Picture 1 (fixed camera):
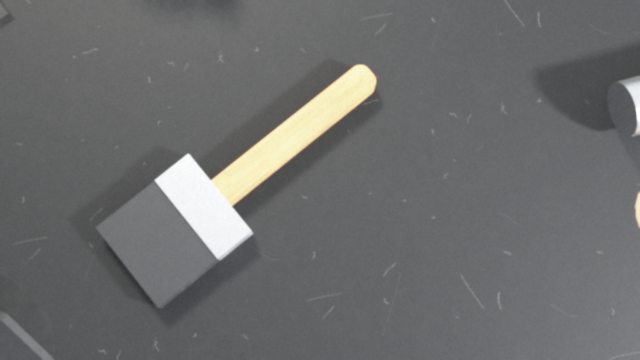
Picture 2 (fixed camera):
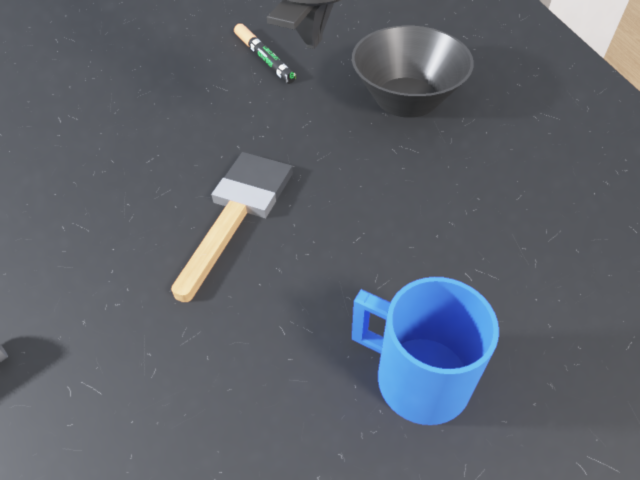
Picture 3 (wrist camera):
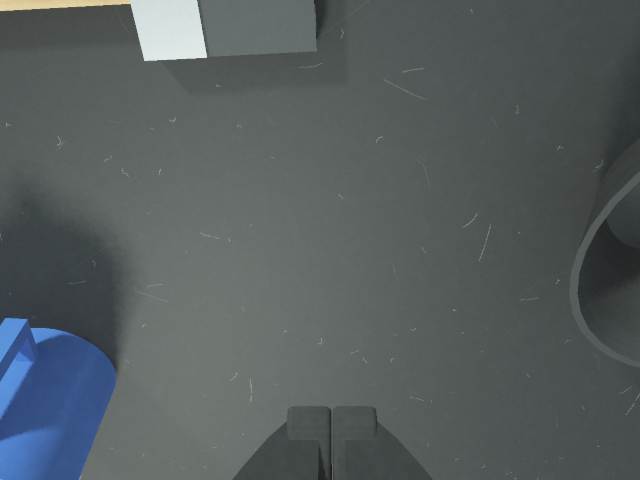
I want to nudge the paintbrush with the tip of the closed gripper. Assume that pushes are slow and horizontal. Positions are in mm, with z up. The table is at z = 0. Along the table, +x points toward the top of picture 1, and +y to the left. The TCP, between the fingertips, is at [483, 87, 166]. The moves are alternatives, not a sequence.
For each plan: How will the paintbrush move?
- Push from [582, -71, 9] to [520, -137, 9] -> It slides, and turns clockwise by about 25° (seen from above).
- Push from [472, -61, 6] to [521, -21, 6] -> It slides, and turns counterclockwise by about 25° (seen from above).
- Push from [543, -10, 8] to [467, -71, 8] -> It slides, and turns clockwise by about 40° (seen from above).
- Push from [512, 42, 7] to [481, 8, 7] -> It slides, and turns counterclockwise by about 5° (seen from above).
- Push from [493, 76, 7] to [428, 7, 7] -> It slides, and turns counterclockwise by about 30° (seen from above).
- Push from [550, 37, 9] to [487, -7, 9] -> It slides along with almost no turn.
